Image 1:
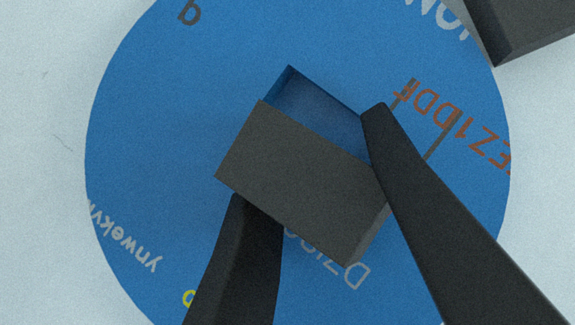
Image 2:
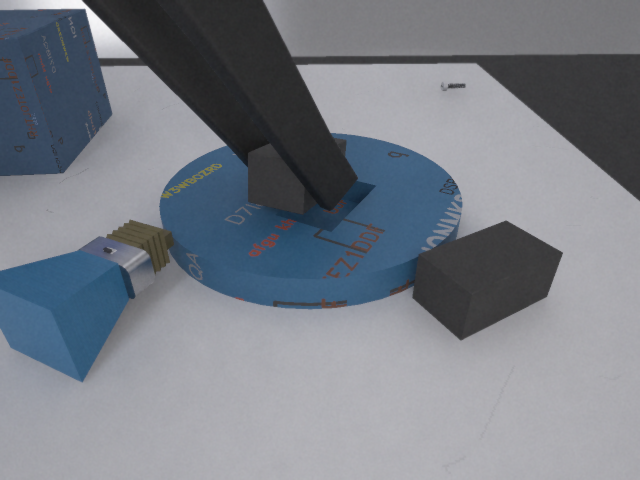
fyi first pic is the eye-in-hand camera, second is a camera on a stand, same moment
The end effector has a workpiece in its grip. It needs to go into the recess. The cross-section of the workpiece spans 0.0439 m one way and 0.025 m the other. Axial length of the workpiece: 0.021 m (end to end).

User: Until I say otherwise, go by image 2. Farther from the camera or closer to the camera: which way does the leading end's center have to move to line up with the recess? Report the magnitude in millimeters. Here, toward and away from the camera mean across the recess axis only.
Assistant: farther, 3 mm
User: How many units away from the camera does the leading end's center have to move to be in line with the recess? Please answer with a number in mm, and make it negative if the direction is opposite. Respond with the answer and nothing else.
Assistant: 3
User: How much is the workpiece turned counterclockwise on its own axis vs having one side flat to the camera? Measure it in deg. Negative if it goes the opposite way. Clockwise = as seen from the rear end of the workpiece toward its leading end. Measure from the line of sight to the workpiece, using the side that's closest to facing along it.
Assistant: -25
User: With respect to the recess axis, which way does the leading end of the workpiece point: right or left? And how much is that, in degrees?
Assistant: left, 4°
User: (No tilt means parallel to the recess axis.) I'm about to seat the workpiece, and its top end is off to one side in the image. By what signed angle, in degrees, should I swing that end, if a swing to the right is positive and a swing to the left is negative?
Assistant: -4°
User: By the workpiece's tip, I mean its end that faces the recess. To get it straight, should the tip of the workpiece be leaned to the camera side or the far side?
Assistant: Lean it 8° to the far side.
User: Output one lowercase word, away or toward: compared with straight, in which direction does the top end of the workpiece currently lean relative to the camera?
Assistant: away
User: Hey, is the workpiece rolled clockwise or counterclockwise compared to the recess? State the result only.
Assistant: counterclockwise
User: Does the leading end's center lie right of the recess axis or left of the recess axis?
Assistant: left
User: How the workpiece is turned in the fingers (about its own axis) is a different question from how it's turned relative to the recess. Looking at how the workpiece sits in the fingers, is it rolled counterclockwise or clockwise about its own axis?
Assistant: counterclockwise
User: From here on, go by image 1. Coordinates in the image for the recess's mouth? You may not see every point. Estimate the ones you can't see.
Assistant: (319, 140)
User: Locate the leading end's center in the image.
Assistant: (320, 183)
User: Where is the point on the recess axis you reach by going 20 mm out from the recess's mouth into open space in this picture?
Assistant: (309, 135)
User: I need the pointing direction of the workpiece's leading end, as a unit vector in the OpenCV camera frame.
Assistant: [0.33, 0.10, 0.94]
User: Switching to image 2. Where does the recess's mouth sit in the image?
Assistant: (328, 199)
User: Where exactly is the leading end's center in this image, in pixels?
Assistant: (298, 192)
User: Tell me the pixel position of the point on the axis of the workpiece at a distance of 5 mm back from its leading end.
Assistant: (299, 181)
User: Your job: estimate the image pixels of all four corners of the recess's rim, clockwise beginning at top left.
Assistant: (275, 214), (326, 173), (376, 185), (331, 232)
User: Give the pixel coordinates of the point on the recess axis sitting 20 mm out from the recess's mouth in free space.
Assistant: (329, 158)
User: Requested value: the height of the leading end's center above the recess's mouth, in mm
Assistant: 5 mm
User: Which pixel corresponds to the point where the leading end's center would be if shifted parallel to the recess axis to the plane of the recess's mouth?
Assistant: (298, 202)
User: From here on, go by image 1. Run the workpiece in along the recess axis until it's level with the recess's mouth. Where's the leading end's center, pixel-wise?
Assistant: (322, 183)
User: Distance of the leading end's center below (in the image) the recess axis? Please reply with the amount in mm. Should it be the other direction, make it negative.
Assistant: 14
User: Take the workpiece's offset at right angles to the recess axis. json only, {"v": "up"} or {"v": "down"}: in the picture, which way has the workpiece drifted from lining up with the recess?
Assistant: {"v": "down"}
